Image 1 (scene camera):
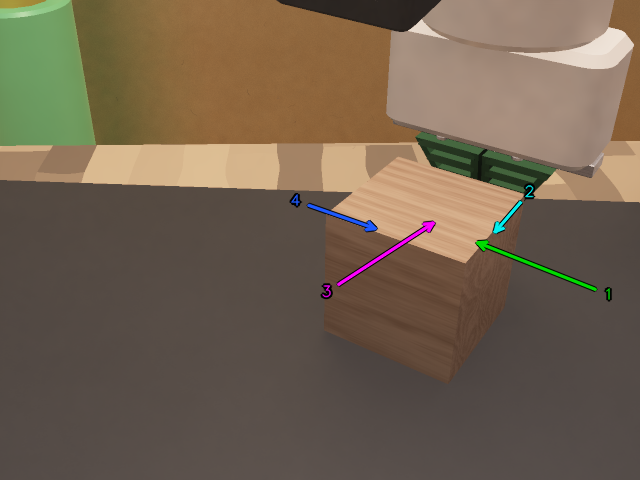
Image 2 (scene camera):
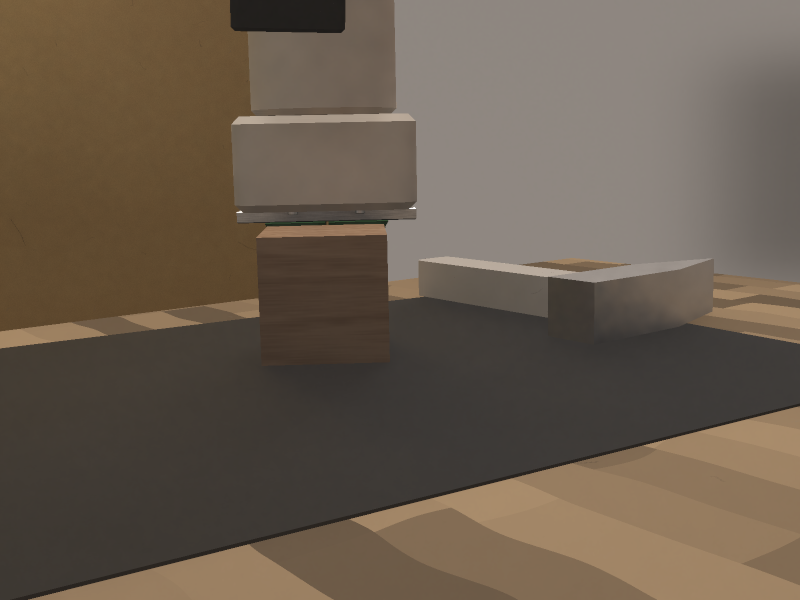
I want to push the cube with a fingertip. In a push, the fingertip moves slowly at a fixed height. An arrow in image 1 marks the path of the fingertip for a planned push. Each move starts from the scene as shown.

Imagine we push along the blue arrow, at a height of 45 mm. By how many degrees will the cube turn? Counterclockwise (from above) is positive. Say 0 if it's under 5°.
9

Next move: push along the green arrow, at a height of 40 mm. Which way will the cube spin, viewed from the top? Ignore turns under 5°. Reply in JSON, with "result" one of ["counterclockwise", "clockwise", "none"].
{"result": "counterclockwise"}
